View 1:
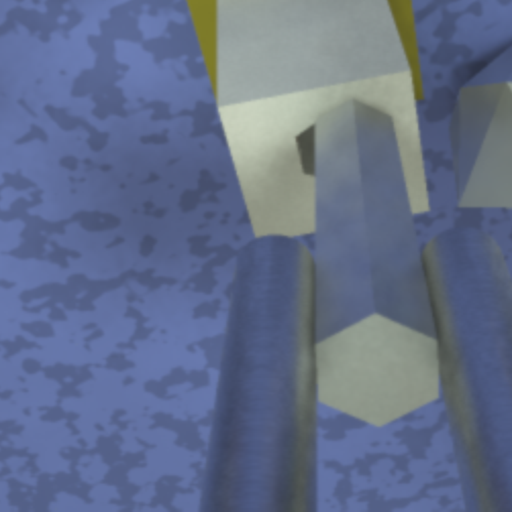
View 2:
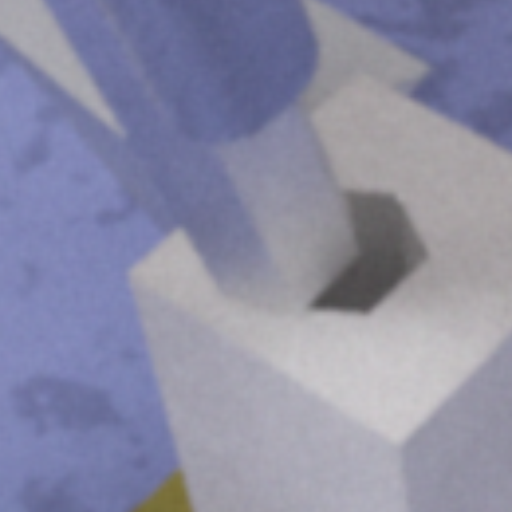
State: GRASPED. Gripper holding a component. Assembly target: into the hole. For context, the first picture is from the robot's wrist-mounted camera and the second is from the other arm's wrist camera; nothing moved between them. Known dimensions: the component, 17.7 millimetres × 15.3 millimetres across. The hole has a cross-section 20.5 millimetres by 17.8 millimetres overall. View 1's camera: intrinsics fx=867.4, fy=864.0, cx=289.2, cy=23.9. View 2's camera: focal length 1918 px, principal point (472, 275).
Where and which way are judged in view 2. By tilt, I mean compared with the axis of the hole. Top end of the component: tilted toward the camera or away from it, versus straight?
Toward

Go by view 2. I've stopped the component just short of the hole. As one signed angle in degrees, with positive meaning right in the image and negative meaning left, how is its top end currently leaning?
-9°

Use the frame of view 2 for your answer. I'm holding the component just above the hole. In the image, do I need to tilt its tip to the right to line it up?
No

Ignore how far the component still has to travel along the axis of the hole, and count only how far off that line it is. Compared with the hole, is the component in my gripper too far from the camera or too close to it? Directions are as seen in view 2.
It's too close to the camera.

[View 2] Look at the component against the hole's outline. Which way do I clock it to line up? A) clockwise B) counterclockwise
B

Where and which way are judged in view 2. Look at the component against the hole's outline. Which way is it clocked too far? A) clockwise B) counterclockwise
A

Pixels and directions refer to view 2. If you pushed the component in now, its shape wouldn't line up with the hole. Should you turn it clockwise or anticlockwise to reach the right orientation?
Turn it anticlockwise.

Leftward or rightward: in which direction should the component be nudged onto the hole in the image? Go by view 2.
Rightward

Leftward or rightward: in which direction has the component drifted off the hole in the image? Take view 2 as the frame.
Leftward
